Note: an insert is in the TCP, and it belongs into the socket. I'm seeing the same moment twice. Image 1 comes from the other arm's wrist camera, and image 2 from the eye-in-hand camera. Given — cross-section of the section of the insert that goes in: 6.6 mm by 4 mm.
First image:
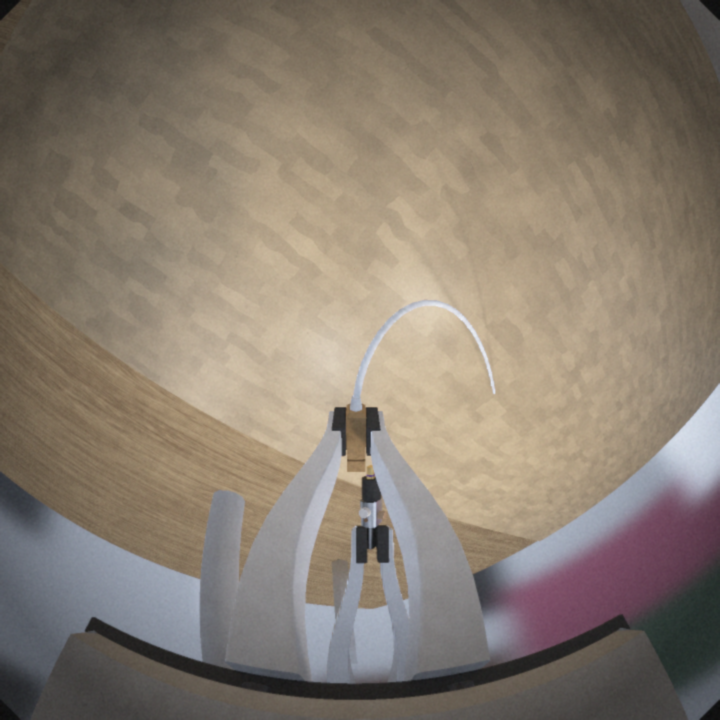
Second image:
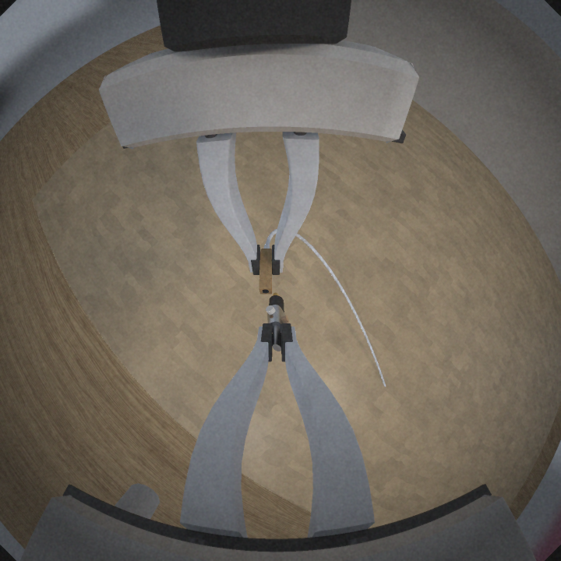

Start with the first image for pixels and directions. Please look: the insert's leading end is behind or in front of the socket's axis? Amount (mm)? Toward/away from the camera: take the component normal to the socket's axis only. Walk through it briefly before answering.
The first image: leading end at (371,466), socket at (356,464)
The second image: leading end at (276,295), socket at (265,291)
Let g be the gap along the axis, d the offset away from the first image's camera, and s the offset to the right in the first image
s ≈ 8.2 mm
In the first image it looks 0.8 mm out along the axis: 0.75 g - 0.66 d + 0.02 s = 0.8
In the second image it looks 3.1 mm out along the axis: 0.93 g + 0.38 d - 0.03 s = 3.1
Solving: g = 2.7 mm, d = 2.1 mm
Final answer: behind, 2.1 mm
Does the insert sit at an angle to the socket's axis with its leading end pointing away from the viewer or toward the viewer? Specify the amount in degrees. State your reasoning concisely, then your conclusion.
Leading end at (371,466)
50 mm back along its center line: (371,546)
If it were straight, that would be at (369,521)
The difference has a component of 30.3 px toward the viewer
At about 1.26 px/mm, that's 30.3 / 1.26 = 24.0 mm
Its tail end leans asin(24.0 / 50) = 29° that way, so its leading end points away from the viewer
Final answer: away, 29°
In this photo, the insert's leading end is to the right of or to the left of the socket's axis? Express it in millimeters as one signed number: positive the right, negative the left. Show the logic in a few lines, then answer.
Leading end at (371,466), socket at (356,464)
Gap along the axis ≈ 2.7 mm
Pushed straight in, it lands at (371,462)
Its miss has a component of 15.2 px to the right
Scale that way ≈ 1.86 px/mm
Offset = 15.2 / 1.86 = 8.2 mm
Final answer: 8.2
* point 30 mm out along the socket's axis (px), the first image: (356,501)
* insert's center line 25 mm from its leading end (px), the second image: (276,318)
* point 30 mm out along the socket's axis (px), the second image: (264,329)
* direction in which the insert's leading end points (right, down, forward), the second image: [-0.02, -0.59, 0.81]
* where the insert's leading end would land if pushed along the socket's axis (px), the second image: (276,292)
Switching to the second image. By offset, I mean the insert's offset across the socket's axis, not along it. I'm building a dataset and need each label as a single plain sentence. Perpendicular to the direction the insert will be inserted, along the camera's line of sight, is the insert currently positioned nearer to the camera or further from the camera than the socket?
It is positioned further from the camera.
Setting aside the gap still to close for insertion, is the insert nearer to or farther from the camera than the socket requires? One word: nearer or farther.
farther
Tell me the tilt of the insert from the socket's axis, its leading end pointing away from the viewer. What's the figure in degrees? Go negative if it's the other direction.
29
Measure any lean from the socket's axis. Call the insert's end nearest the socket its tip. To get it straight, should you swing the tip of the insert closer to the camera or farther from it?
closer
